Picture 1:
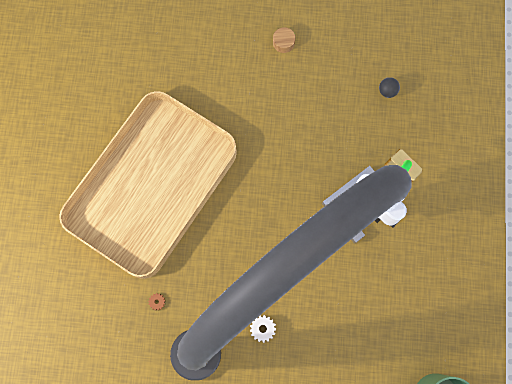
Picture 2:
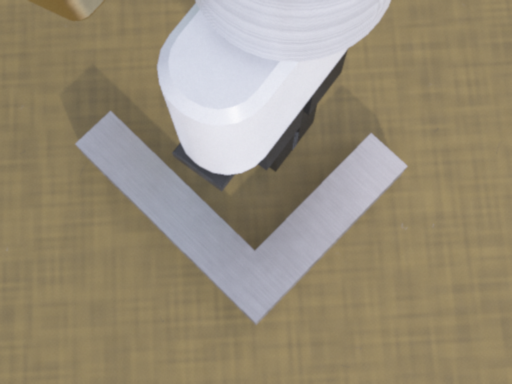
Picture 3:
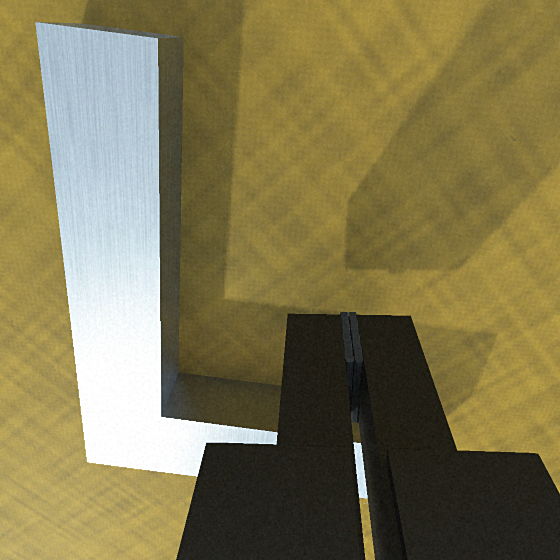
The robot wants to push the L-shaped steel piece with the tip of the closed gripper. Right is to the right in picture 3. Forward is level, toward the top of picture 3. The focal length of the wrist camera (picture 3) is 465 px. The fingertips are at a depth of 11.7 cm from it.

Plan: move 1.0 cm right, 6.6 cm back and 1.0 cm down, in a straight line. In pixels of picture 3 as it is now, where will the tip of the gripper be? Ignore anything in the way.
(362, 483)

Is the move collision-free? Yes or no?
No

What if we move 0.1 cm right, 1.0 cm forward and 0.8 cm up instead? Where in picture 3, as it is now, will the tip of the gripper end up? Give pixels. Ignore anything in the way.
(358, 326)
